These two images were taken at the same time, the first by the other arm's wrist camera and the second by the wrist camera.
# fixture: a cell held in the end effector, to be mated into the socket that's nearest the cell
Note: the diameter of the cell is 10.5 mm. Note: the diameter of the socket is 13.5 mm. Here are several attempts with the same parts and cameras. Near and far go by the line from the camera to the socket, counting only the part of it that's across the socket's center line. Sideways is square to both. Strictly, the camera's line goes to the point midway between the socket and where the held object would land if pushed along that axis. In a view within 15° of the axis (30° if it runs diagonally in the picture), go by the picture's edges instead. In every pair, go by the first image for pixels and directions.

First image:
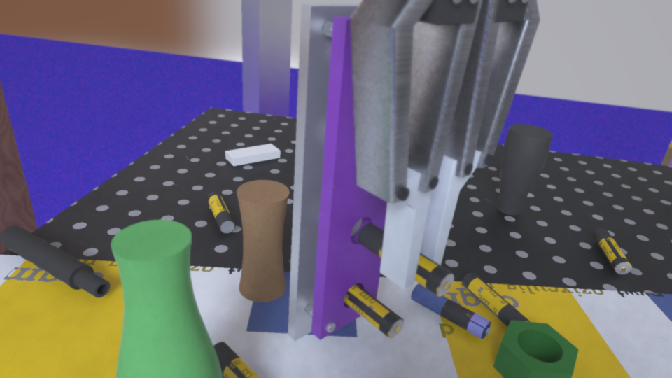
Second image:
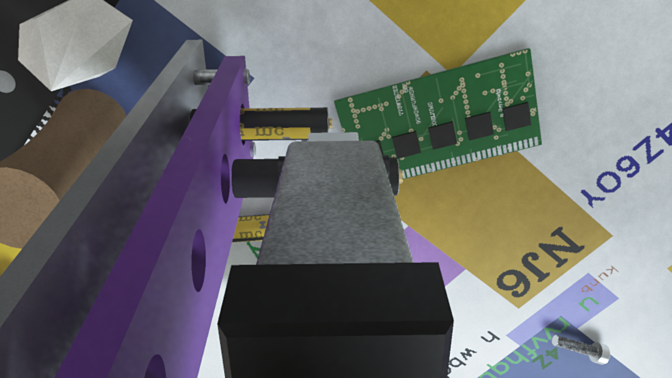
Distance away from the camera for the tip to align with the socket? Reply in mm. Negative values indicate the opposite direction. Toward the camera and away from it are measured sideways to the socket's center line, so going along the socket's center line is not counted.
0.0
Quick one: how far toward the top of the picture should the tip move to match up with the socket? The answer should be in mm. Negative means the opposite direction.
0.0
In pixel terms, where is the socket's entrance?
[361, 230]
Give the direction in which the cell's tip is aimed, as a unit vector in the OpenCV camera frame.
[-0.66, -0.39, 0.64]

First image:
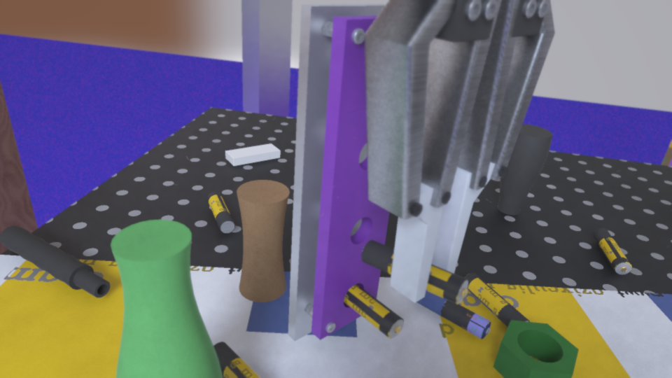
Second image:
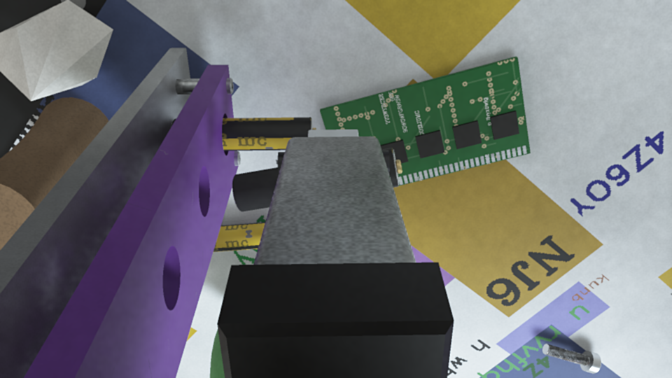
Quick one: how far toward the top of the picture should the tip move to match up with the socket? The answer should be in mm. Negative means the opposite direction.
6.0
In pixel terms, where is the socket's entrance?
[361, 230]
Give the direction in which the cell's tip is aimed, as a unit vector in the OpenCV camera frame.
[-0.80, -0.29, 0.53]

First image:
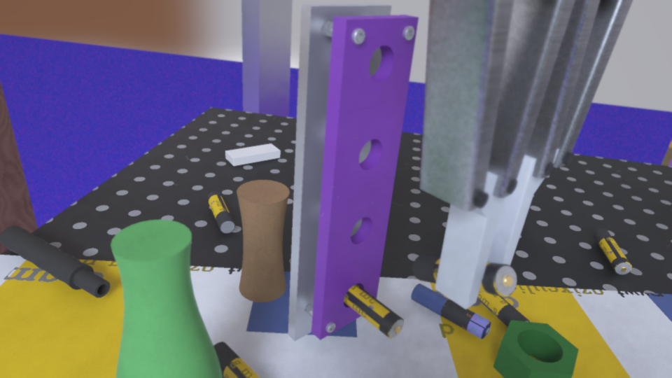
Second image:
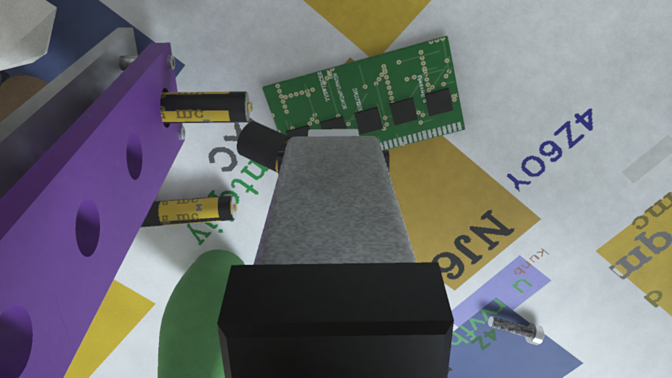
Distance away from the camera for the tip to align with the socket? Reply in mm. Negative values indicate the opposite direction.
-4.8
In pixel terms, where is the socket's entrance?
[361, 230]
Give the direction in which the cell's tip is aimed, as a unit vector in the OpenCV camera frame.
[-0.45, 0.06, 0.89]

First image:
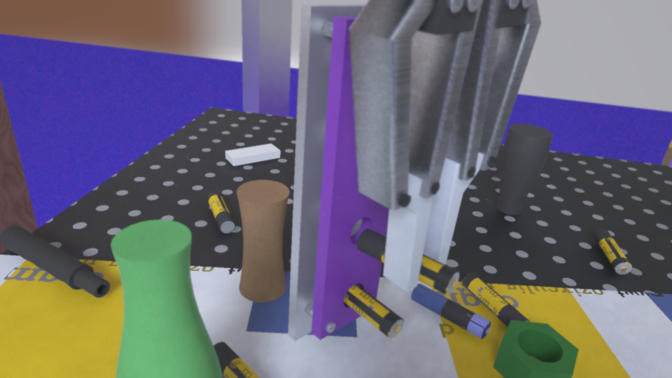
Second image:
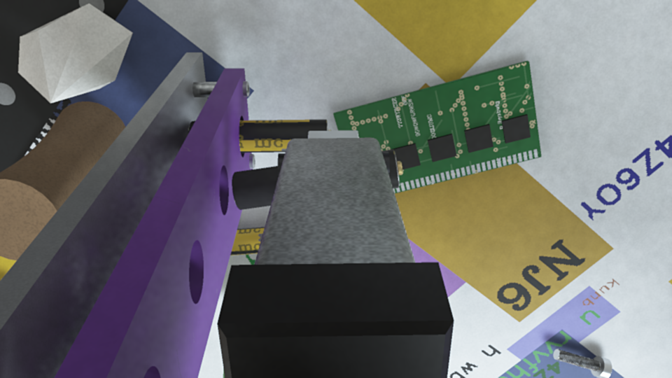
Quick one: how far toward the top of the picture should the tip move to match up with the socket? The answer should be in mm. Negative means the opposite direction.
2.7
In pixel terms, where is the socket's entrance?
[361, 230]
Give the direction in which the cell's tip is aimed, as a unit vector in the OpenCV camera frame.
[-0.76, -0.33, 0.55]

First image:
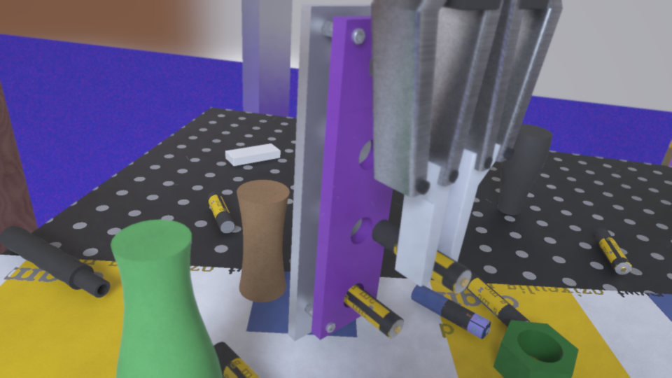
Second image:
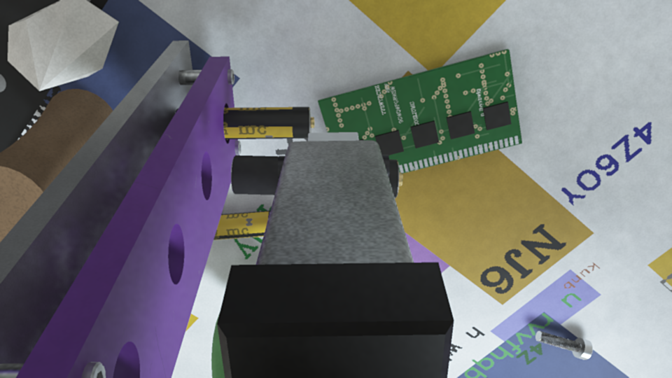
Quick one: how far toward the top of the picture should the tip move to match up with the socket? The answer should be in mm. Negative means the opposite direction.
-4.6
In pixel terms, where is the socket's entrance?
[361, 230]
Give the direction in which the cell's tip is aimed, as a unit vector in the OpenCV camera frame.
[-0.63, -0.38, 0.67]

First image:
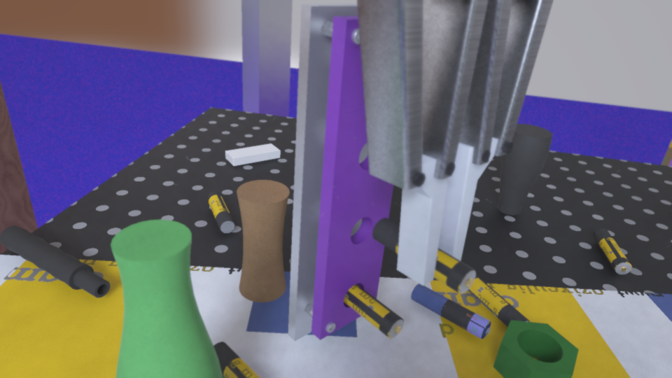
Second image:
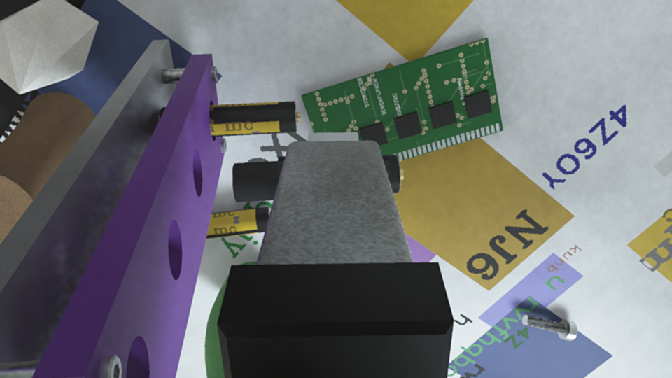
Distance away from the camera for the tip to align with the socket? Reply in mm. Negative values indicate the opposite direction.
4.4
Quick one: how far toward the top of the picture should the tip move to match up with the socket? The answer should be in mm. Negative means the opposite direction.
-5.2
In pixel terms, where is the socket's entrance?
[361, 230]
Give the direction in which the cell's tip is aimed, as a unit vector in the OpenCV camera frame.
[-0.66, -0.39, 0.64]
